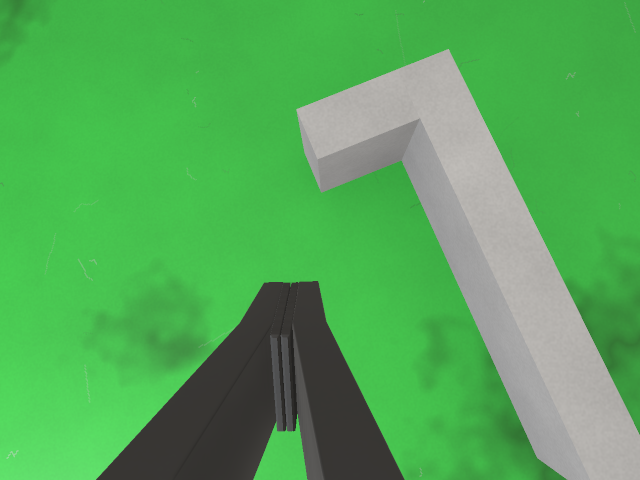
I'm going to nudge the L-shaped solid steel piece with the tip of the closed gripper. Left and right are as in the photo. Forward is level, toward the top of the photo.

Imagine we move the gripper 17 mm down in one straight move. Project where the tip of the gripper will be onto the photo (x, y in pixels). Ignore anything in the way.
(298, 321)

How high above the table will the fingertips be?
10 mm

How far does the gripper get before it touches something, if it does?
All the way

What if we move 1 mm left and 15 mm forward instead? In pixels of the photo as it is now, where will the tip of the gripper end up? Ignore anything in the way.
(288, 262)

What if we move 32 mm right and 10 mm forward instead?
(427, 279)

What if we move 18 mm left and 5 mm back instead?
(217, 342)
